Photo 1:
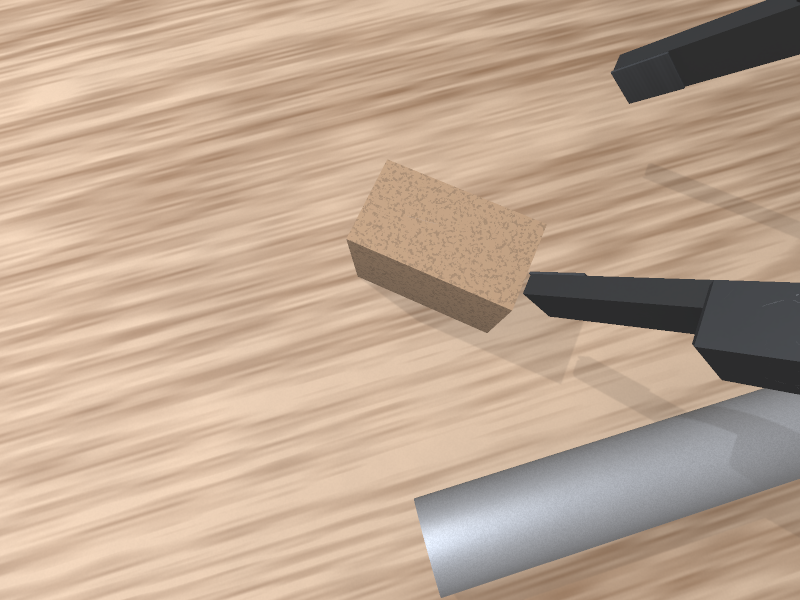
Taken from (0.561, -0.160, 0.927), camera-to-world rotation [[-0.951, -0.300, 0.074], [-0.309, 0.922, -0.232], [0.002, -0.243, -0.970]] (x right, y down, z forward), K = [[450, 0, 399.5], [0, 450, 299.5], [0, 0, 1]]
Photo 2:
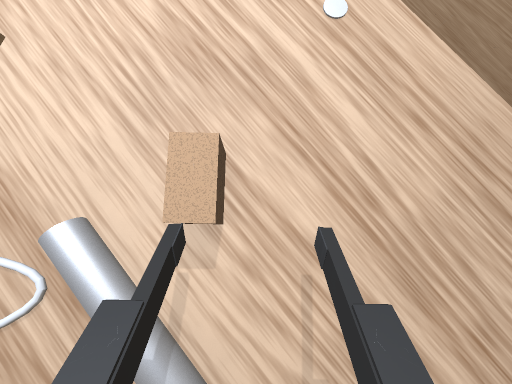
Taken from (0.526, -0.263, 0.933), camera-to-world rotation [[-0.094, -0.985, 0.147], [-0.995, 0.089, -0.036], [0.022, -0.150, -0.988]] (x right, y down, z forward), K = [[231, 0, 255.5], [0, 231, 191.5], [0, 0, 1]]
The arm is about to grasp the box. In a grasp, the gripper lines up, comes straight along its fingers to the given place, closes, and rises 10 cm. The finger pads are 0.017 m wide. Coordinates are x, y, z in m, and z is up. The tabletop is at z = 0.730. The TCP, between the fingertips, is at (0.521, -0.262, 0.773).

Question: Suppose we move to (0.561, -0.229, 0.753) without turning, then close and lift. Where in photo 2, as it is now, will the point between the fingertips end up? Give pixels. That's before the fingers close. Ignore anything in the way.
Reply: (203, 186)

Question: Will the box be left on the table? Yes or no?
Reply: No

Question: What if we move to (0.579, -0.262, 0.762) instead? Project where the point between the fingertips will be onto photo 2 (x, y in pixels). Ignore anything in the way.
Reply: (243, 158)

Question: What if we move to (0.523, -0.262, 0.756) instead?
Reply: (250, 231)

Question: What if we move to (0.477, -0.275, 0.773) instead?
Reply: (276, 301)

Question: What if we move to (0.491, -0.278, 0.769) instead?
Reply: (277, 277)
